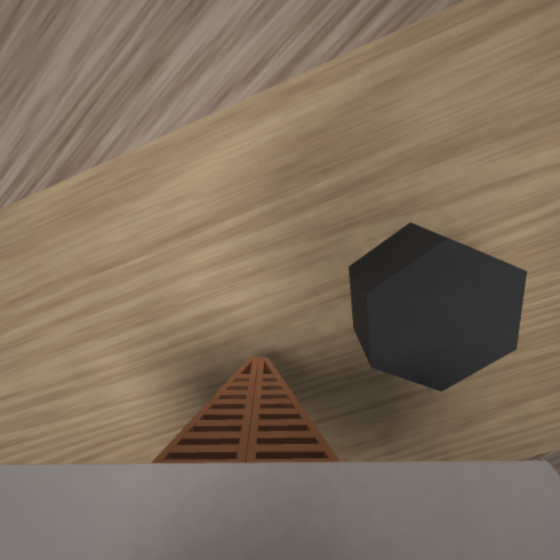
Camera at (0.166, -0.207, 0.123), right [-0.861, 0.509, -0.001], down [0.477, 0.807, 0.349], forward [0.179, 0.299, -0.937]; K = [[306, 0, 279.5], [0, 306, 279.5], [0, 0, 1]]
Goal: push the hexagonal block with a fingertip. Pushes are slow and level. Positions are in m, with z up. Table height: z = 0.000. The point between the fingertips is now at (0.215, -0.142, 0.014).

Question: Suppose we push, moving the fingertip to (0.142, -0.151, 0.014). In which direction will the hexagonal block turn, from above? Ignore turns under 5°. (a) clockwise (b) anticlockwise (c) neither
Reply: a

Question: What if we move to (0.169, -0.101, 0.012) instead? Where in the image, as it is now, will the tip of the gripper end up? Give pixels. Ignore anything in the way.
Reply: (393, 387)

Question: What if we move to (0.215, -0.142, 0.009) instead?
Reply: (259, 361)
